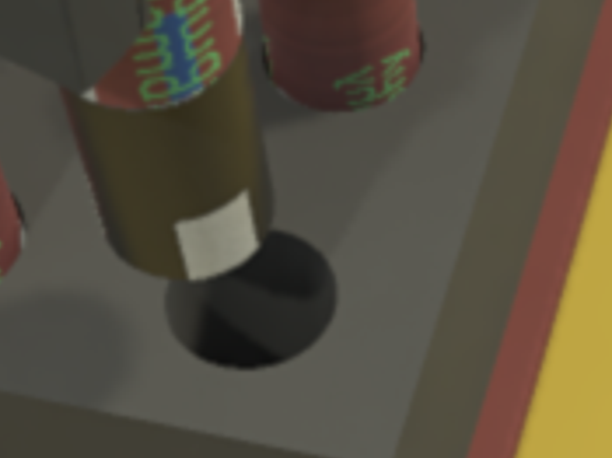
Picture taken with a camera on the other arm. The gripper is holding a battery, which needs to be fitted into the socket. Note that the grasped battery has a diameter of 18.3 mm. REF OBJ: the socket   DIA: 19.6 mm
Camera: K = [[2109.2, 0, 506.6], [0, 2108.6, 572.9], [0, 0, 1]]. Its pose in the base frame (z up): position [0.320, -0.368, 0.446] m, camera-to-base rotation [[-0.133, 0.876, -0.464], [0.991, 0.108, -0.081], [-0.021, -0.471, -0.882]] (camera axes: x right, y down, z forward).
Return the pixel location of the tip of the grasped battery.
[188, 211]

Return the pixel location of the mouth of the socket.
[251, 297]

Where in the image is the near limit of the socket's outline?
[267, 367]

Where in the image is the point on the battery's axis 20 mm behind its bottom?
[156, 82]

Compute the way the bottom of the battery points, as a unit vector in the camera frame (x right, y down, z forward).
[0.02, 0.47, 0.88]

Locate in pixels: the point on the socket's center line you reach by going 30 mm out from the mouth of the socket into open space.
[212, 121]

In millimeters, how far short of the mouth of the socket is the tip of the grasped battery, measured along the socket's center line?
18 mm

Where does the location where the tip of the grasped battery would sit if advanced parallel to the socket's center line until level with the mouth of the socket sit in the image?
[213, 310]

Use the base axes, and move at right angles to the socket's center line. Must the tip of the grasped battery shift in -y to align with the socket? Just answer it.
No

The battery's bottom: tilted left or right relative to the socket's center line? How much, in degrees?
0°

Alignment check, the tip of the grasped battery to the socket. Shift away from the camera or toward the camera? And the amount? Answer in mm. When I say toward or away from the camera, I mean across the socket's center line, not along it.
Away, 1 mm

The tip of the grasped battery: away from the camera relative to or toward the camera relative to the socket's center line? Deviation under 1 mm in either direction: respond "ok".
ok

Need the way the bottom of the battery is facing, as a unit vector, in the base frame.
[0.00, 0.00, -1.00]

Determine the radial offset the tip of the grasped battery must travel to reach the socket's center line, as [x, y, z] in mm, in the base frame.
[-2.2, 3.9, 0.0]

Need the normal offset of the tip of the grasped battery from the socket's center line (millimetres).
4 mm
